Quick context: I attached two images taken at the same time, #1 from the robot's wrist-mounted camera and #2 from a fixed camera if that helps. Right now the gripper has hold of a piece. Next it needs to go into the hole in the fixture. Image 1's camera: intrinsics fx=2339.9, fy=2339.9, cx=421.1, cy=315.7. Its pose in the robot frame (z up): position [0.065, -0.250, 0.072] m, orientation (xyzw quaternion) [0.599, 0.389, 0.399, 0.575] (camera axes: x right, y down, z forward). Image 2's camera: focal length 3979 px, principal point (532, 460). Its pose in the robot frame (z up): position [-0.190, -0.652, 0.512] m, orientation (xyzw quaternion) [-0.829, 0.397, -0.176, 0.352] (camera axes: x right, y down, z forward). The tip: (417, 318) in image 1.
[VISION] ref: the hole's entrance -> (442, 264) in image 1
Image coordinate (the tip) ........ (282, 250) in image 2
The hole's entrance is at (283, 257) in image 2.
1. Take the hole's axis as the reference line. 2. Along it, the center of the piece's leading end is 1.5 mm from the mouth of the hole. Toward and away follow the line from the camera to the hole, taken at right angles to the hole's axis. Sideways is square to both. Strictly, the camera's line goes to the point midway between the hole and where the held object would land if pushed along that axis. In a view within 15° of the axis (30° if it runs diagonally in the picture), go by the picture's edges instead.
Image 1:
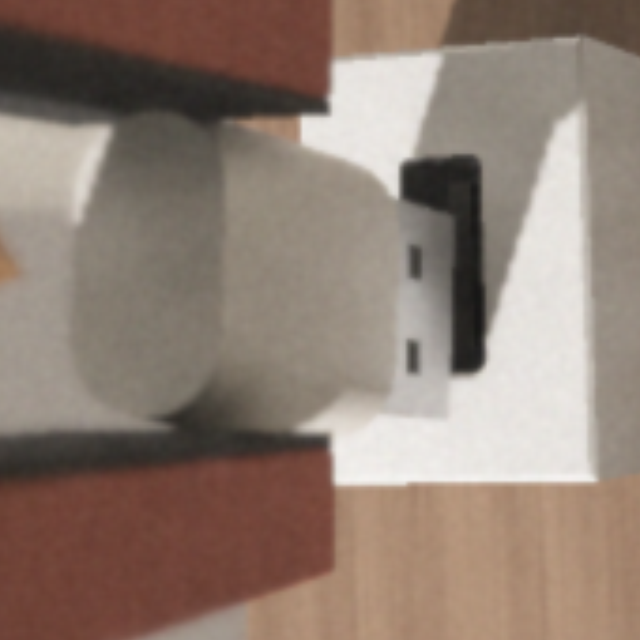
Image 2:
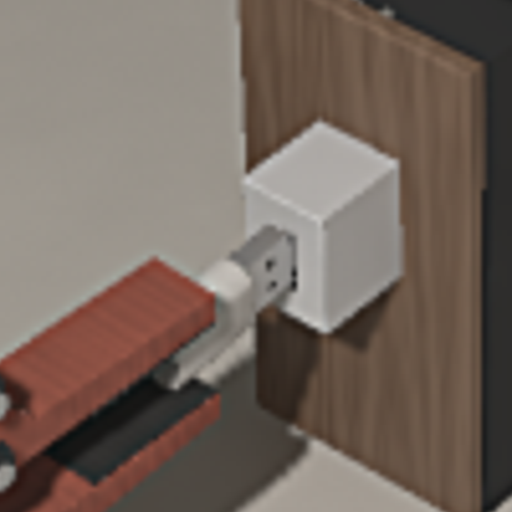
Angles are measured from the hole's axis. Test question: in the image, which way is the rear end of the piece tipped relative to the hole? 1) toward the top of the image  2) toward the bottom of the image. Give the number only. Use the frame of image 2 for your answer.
2
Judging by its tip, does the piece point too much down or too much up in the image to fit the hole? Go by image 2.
up
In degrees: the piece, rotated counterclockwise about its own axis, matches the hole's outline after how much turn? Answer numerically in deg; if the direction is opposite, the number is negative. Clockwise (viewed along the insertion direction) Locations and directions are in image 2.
1
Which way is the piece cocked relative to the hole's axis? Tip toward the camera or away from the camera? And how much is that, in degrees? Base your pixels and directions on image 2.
3 degrees toward
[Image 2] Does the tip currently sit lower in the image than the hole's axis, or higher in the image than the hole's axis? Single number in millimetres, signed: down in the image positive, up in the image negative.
-1.1
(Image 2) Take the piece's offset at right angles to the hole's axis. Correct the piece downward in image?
Yes
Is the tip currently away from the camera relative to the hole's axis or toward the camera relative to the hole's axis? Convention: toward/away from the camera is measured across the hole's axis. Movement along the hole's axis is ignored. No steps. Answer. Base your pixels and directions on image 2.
Toward
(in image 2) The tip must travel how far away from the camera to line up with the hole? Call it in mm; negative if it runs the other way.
3.1
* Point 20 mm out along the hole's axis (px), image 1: (295, 253)
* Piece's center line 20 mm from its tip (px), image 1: (260, 286)
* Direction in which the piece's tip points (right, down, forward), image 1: [0.39, 0.08, 0.92]
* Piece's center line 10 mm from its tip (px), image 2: (244, 284)
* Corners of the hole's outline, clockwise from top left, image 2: (271, 223), (294, 235), (296, 292), (273, 279)
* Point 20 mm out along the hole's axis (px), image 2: (205, 317)
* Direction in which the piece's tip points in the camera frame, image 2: [0.61, -0.59, 0.53]
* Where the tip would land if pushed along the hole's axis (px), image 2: (288, 246)
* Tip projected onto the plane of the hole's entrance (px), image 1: (426, 318)
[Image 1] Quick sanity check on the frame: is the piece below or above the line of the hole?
Below
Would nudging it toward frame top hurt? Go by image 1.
No
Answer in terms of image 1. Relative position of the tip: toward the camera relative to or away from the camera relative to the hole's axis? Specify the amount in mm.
0.8 mm away
